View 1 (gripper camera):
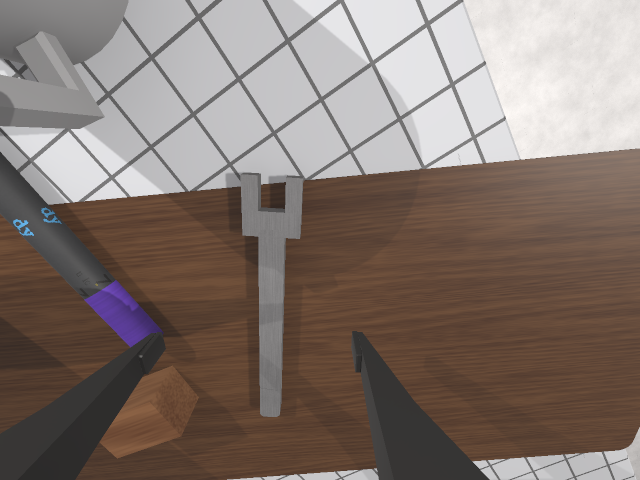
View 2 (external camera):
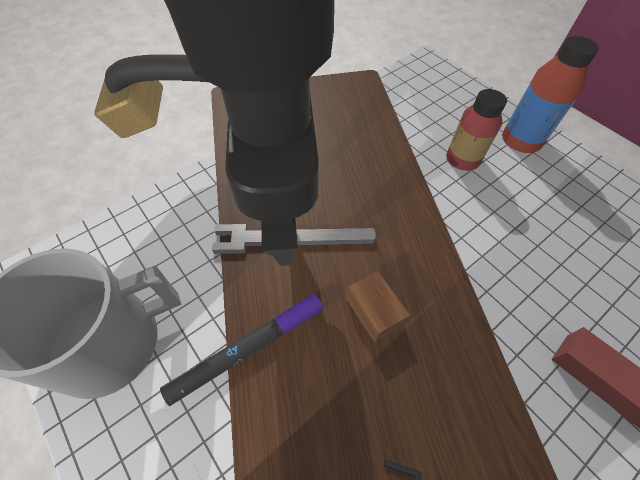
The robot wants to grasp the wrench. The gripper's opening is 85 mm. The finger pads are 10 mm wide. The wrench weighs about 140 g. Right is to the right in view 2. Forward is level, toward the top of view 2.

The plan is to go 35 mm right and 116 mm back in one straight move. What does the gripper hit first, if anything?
Nothing
